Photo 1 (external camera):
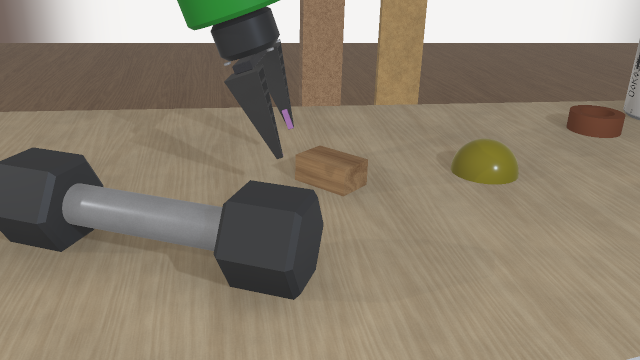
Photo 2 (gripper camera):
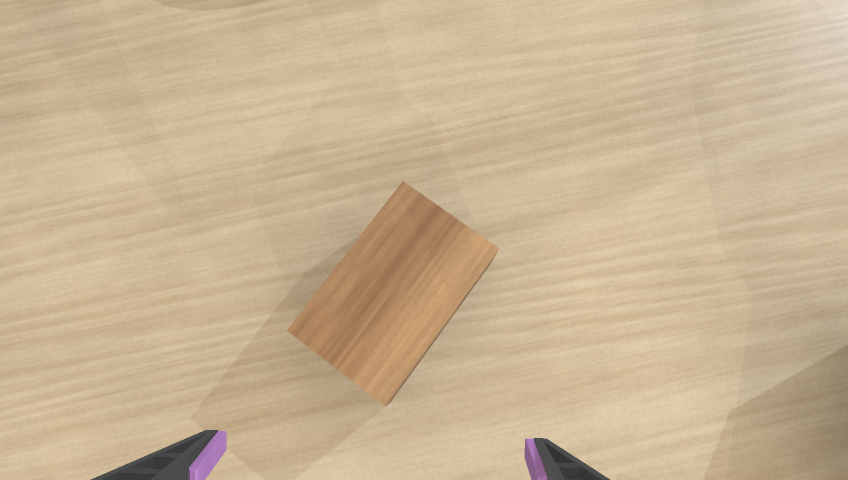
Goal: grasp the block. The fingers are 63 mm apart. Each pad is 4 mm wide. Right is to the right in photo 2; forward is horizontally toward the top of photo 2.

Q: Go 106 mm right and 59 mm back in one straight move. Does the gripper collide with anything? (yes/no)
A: yes
